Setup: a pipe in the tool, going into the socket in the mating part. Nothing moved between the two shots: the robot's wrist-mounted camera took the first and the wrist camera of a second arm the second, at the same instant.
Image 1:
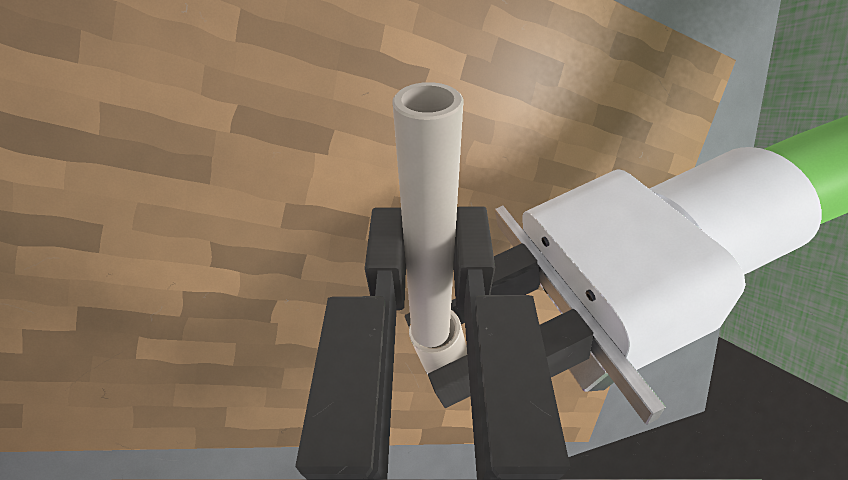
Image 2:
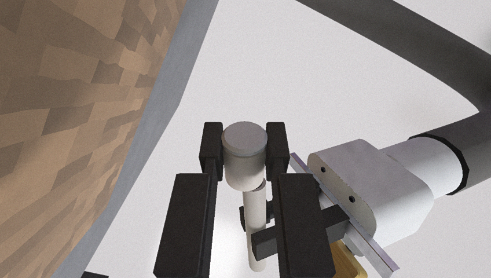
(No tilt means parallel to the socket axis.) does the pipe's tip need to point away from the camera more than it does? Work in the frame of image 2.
no
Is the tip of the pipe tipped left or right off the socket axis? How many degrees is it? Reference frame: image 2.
Left, 4 degrees
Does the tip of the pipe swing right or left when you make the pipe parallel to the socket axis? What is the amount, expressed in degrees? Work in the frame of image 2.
Right, 4 degrees
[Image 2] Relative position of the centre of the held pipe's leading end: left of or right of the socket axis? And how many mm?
Right, 5.7 mm
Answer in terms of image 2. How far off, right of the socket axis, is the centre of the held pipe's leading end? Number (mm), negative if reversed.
5.7
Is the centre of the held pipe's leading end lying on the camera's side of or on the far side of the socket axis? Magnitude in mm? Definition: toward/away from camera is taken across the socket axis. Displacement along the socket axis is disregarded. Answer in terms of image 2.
Far side, 2.4 mm
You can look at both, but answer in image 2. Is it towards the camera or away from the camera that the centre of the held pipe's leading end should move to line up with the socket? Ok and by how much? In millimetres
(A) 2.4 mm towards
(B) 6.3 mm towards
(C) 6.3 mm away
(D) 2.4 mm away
A
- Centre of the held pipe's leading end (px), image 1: [430, 329]
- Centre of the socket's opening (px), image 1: [434, 328]
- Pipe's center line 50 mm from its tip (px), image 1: [429, 249]
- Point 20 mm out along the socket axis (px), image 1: [425, 303]
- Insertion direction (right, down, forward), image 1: [0.20, 0.66, 0.73]
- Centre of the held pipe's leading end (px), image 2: [253, 182]
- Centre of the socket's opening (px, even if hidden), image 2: [244, 175]
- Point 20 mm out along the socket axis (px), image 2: [244, 193]
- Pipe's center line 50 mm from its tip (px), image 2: [255, 229]
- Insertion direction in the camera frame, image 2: [0.00, -0.71, -0.70]
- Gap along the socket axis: 10.5 mm
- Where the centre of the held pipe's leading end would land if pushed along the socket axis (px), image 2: [254, 172]
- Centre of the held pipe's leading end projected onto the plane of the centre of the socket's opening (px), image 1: [434, 341]
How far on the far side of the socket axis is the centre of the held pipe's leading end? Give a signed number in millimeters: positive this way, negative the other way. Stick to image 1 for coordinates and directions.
-5.9
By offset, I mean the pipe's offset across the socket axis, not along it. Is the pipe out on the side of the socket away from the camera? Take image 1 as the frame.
No
